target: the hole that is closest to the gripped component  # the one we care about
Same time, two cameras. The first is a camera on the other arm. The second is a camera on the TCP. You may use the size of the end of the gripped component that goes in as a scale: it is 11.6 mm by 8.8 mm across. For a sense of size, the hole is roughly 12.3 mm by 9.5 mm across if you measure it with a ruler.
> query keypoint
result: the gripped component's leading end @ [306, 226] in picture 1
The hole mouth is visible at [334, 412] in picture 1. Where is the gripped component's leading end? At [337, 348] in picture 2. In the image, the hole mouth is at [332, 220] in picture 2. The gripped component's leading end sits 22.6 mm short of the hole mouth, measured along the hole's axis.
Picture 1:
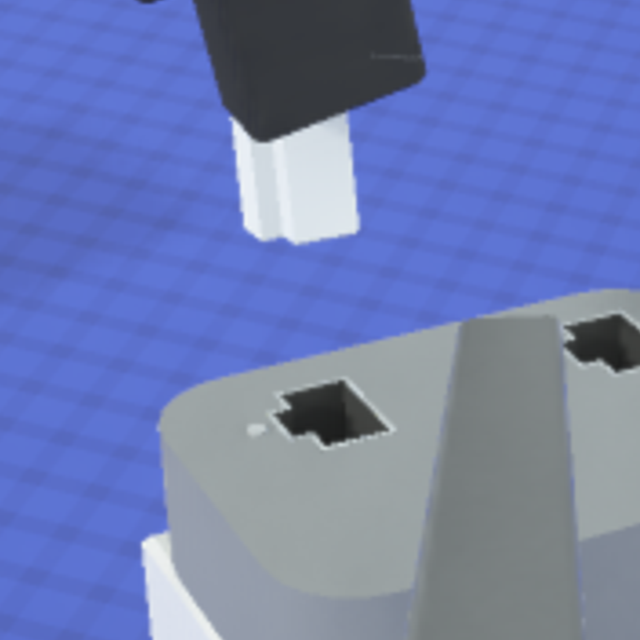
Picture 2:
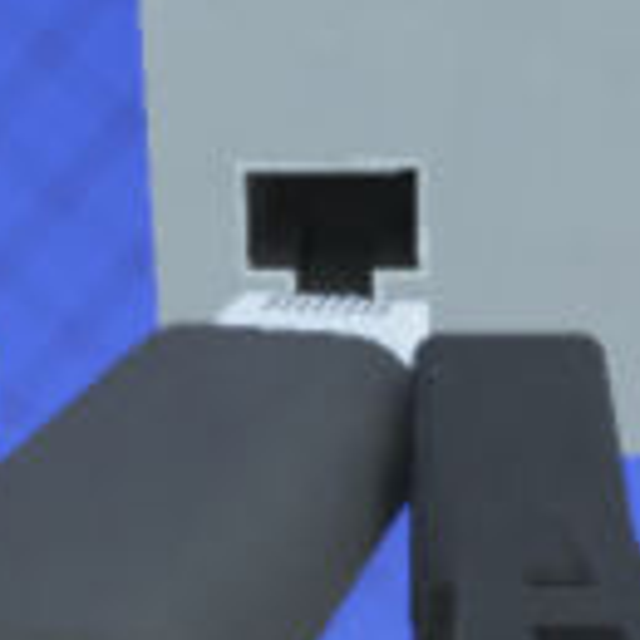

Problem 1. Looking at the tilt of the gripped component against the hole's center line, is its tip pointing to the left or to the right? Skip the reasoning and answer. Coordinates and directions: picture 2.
Right
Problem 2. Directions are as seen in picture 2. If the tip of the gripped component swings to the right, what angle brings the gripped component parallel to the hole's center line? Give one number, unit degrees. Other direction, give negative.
-9
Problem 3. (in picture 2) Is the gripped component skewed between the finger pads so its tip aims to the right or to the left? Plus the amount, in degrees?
Right, 13°
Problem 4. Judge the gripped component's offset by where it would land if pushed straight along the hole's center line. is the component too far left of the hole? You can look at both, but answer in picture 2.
no
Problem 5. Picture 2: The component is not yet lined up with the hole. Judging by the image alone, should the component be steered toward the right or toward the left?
Toward the left
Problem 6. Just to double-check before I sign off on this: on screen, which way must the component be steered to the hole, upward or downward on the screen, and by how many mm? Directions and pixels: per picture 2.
Upward, 3 mm
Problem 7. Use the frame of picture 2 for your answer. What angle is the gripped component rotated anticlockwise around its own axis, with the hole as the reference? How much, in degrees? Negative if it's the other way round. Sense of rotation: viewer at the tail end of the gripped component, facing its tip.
-2
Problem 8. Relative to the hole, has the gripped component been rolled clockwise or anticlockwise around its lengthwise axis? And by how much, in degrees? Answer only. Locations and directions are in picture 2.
Clockwise, 2°
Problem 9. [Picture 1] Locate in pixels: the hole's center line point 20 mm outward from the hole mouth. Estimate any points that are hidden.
[324, 236]
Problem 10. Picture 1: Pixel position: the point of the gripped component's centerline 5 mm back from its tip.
[300, 176]
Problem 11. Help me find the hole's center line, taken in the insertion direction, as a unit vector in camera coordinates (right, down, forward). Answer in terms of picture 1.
[0.00, 0.87, 0.50]
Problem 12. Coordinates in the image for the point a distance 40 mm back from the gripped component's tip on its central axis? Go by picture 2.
[133, 579]
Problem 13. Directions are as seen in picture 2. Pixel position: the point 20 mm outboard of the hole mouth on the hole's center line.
[305, 295]
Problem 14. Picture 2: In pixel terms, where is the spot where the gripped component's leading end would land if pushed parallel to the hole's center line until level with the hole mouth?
[363, 257]
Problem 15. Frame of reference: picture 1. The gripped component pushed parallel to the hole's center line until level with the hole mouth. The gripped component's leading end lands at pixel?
[318, 427]
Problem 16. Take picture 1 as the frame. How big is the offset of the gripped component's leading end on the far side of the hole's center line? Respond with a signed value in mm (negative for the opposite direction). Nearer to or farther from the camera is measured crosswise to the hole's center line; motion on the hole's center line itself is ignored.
-3
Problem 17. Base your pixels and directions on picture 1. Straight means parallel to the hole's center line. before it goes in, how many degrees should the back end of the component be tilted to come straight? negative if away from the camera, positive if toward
+9°
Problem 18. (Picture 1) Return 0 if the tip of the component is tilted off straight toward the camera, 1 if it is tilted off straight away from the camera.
0
